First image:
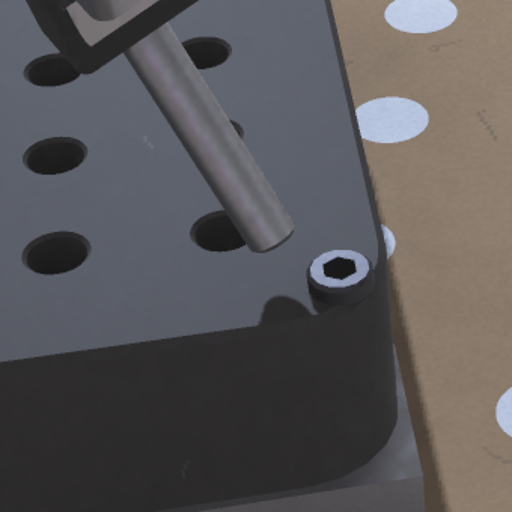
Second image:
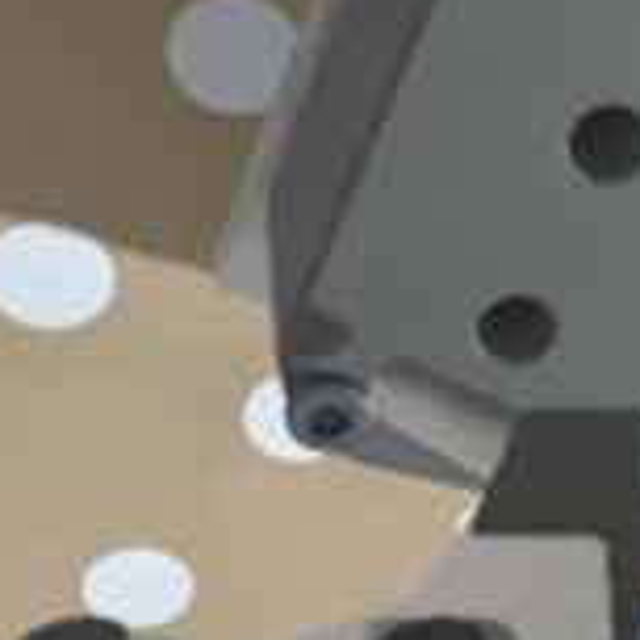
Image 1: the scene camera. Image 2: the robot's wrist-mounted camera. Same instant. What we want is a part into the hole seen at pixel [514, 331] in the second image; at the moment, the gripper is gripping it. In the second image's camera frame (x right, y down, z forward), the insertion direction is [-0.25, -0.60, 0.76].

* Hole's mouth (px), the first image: (223, 230)
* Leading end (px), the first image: (275, 241)
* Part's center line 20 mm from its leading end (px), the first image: (172, 79)
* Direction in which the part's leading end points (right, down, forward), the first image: [0.45, 0.81, 0.37]
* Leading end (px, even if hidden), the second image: (396, 388)
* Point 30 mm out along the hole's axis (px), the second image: (588, 589)
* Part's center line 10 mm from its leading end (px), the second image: (469, 426)
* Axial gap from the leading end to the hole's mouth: 4.5 mm
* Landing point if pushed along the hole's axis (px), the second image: (390, 355)
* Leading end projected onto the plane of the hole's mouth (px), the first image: (279, 274)

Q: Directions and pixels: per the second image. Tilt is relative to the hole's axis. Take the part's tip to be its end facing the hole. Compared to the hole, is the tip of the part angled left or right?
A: Left.

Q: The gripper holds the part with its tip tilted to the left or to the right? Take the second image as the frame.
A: The tip is tilted to the left.

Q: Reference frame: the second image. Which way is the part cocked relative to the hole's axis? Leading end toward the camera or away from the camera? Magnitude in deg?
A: Away, 11 deg
